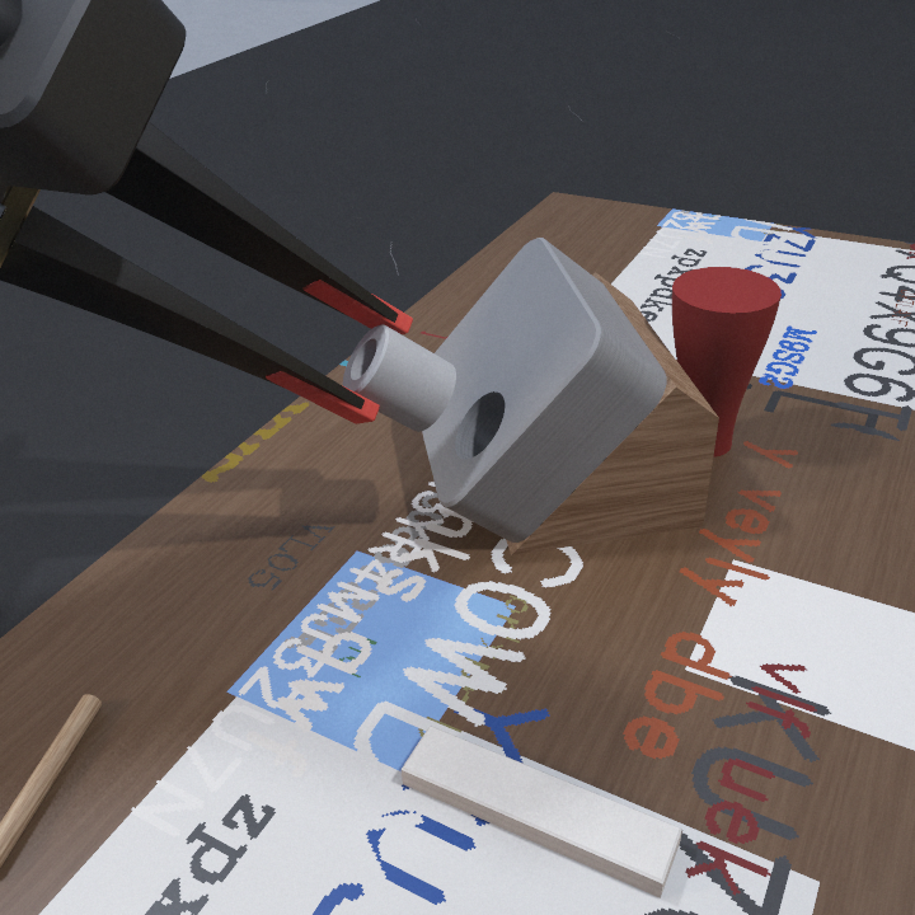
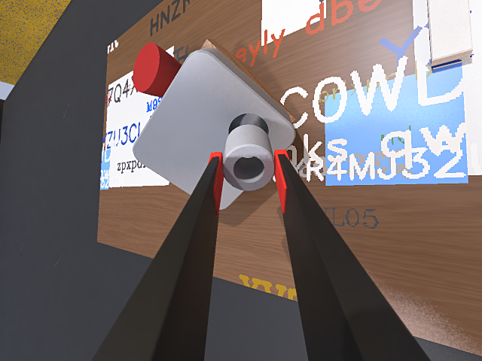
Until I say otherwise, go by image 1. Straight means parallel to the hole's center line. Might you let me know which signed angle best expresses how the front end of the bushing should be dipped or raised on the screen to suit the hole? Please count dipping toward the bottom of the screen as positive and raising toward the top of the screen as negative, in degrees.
+1.9°
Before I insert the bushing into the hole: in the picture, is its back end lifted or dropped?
Dropped
